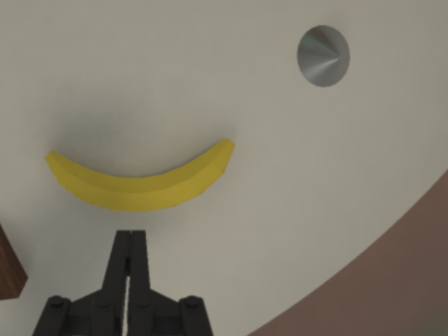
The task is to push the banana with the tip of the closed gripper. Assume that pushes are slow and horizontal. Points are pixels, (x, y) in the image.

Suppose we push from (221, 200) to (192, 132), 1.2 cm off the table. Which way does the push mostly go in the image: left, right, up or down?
up

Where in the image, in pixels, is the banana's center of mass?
(140, 184)

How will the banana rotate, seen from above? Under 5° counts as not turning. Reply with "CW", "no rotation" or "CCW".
CCW
